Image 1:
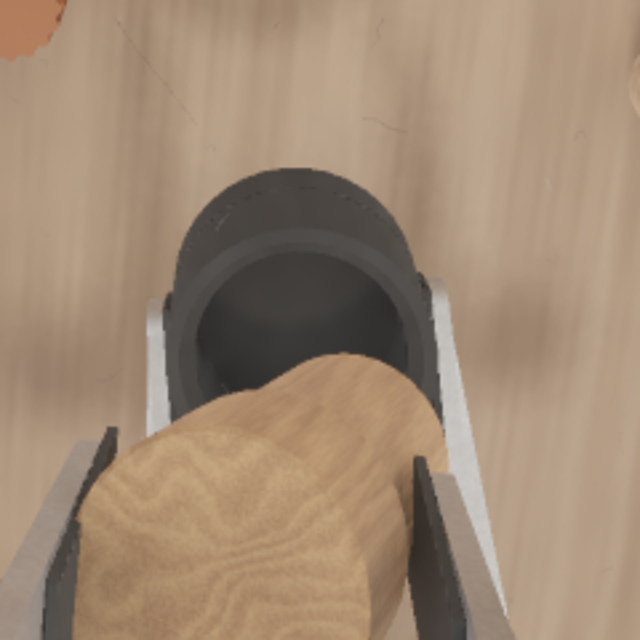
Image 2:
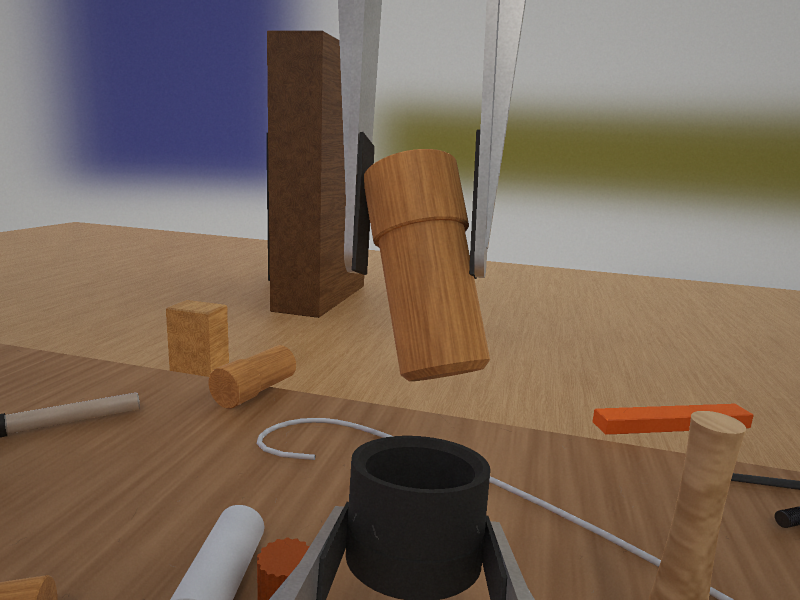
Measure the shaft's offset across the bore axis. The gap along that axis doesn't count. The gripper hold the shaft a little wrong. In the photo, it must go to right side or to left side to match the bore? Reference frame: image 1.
Left side
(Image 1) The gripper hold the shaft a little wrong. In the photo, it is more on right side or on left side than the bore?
Right side
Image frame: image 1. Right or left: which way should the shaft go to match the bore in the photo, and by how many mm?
Left, 5 mm
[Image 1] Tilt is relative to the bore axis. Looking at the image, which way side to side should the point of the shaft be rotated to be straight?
Left
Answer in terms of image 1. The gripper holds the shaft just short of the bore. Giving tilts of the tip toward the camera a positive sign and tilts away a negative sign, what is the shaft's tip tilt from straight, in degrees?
-18°
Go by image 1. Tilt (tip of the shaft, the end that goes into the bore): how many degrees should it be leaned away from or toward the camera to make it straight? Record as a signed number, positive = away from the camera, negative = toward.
-18°
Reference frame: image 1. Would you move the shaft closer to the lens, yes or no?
Yes
